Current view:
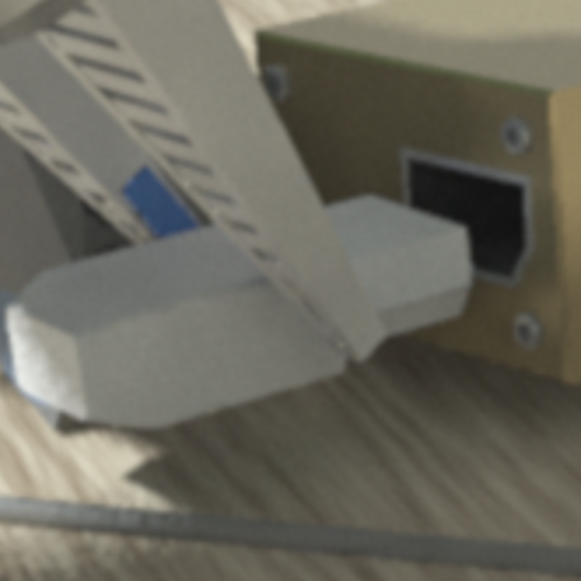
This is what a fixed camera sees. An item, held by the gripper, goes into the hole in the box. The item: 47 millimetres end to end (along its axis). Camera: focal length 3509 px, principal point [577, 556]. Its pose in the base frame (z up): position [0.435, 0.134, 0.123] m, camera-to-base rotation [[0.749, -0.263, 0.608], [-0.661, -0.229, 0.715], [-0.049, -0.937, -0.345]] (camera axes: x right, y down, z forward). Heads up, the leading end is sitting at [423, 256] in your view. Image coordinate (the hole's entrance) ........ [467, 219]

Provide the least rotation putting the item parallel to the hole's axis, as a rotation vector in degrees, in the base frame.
[0, 3, 7]

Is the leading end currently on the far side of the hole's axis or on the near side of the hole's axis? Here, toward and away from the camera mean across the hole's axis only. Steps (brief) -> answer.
Leading end at [423, 256], hole at [467, 219]
Gap along the axis ≈ 5.2 mm
Pushed straight in, it lands at [458, 246]
Its miss has a component of 15.5 px to the far side
Scale that way ≈ 5.37 px/mm
Offset = 15.5 / 5.37 = 2.9 mm
Answer: Far side

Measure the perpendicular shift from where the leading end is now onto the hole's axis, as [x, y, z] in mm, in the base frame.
[0.0, -1.9, 3.5]

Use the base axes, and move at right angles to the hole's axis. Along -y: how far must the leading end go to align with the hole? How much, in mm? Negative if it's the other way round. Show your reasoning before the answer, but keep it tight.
Move toward the bottom of the picture ≈ -2.7 mm, along [0.00, -0.32, -0.95]
Move to the far side ≈ -2.9 mm, along [0.00, 0.95, -0.32]
y: -2.7 × -0.32 + -2.9 × 0.95 = -1.9 mm
Answer: 1.9

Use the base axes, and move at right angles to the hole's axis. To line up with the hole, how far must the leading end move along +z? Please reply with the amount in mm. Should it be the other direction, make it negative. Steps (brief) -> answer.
Move toward the bottom of the picture ≈ -2.7 mm, along [0.00, -0.32, -0.95]
Move to the far side ≈ -2.9 mm, along [0.00, 0.95, -0.32]
z: -2.7 × -0.95 + -2.9 × -0.32 = 3.5 mm
Answer: 3.5

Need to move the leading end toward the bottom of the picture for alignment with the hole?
No

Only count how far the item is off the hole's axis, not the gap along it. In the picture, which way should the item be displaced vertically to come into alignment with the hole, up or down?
Up

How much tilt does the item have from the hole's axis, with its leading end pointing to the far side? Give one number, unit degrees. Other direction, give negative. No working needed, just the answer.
-7

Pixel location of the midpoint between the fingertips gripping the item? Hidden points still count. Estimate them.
[292, 316]

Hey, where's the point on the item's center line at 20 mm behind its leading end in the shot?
[269, 299]

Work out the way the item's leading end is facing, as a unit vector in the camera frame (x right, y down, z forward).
[0.82, -0.28, 0.50]
